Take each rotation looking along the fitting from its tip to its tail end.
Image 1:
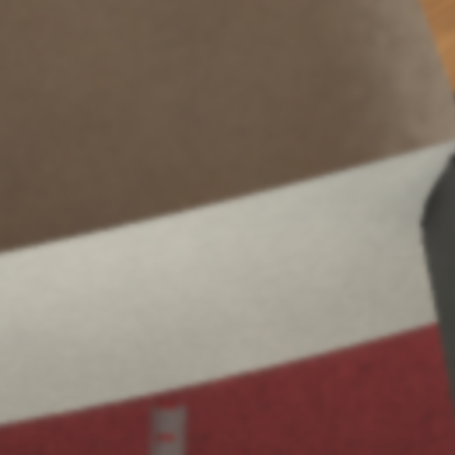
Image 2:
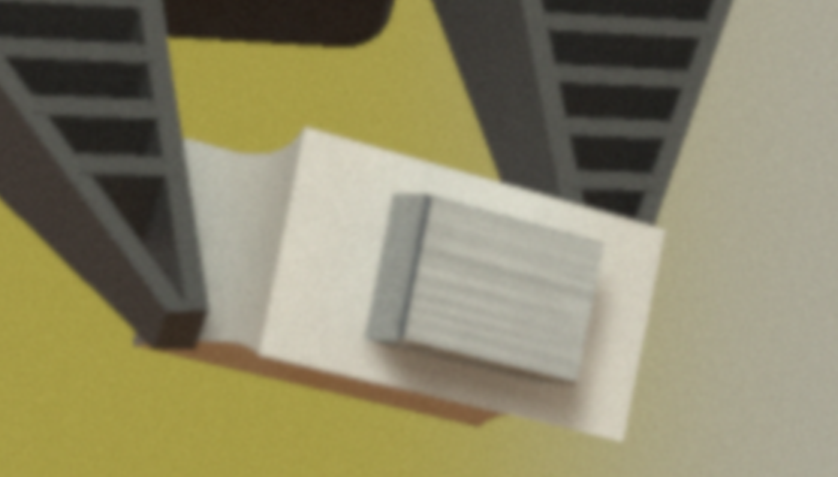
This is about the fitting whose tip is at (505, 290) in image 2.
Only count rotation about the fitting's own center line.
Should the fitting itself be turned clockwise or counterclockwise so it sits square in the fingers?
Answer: Counterclockwise
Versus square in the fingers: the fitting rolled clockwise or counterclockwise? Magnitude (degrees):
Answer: 12 degrees clockwise
